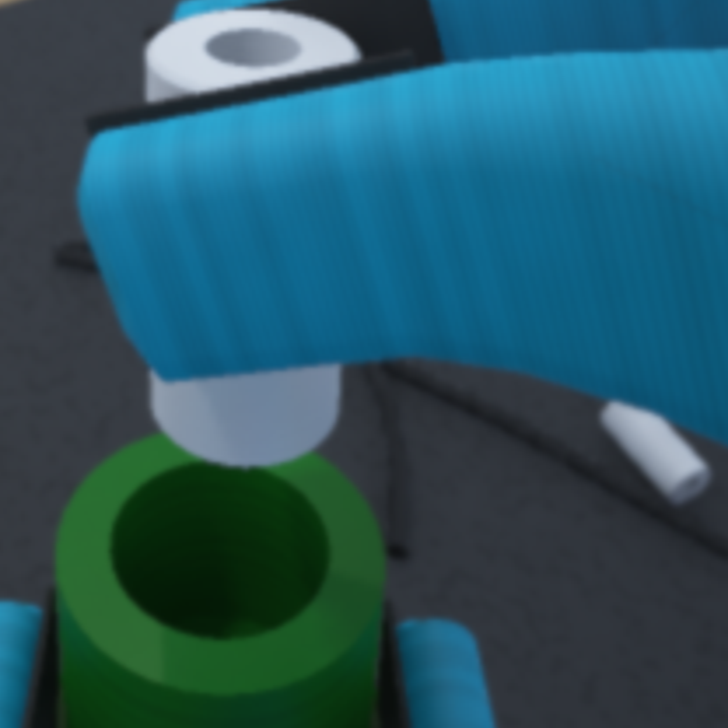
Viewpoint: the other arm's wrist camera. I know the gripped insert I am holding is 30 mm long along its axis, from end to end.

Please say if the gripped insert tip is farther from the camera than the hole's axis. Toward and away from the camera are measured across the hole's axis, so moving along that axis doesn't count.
No
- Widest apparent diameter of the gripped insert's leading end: 186 px
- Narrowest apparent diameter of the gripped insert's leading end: 128 px
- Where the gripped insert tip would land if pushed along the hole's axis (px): (240, 551)
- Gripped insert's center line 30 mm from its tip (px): (252, 50)
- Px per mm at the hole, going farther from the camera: 9.4
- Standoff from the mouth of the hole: 16 mm
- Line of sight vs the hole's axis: 43°
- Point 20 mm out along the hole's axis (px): (222, 351)
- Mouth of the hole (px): (219, 541)
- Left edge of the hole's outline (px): (110, 536)
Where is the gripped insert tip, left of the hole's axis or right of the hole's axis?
Right
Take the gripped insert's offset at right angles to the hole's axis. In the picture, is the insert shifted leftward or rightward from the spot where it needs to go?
It's shifted rightward.
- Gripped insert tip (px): (244, 397)
